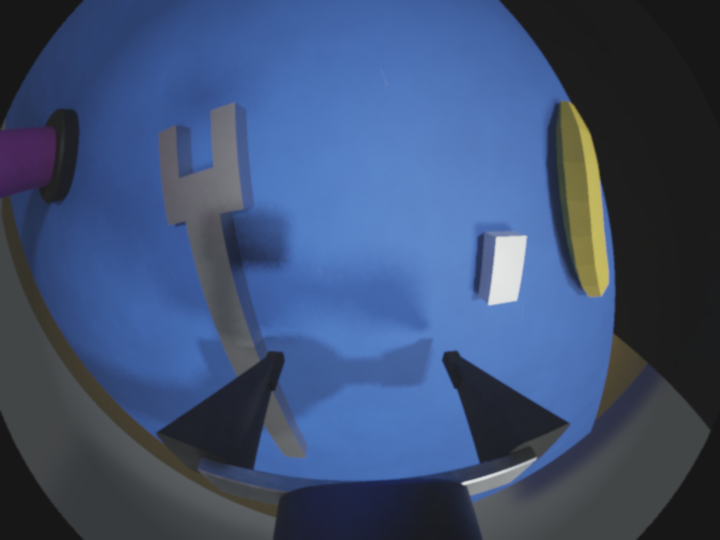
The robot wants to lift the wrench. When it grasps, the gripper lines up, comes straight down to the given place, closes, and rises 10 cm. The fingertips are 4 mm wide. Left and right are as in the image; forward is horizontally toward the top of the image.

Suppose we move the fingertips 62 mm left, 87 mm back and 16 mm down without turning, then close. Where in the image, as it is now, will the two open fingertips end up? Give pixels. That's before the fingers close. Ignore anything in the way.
(239, 413) and (336, 424)

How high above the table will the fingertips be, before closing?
4 mm

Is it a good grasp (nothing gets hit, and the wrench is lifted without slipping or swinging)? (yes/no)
no

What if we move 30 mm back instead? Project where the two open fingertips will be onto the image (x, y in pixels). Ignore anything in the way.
(293, 393) and (432, 392)
